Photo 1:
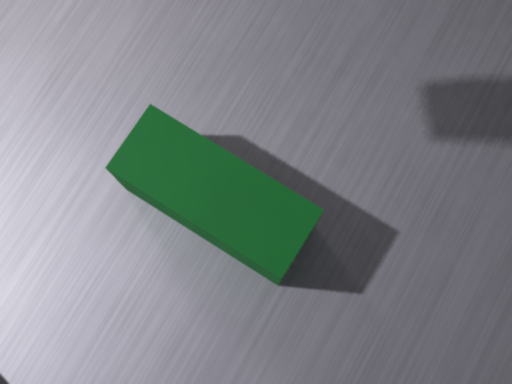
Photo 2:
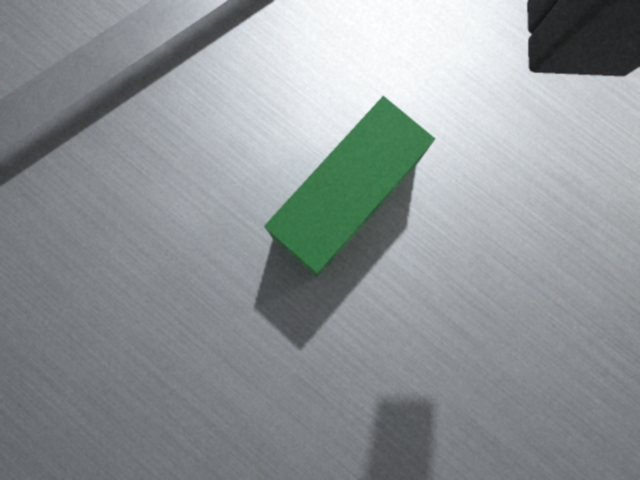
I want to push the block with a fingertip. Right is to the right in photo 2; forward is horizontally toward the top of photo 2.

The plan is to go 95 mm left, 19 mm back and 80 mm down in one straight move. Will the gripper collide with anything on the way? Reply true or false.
false
